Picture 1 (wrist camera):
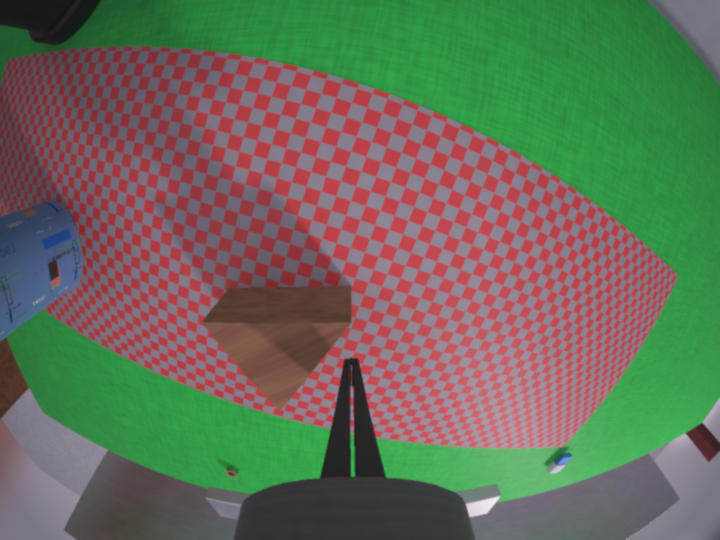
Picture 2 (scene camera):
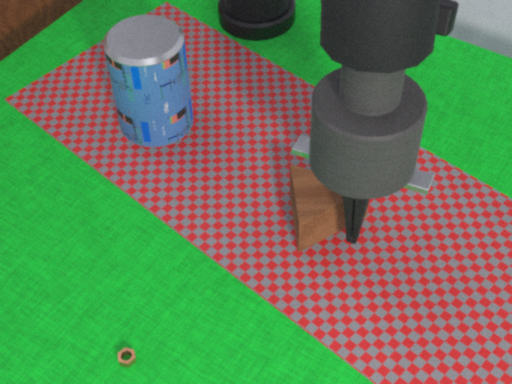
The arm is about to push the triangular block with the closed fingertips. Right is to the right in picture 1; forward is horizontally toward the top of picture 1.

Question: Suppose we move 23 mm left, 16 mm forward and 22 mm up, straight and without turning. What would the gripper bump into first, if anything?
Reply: The triangular block
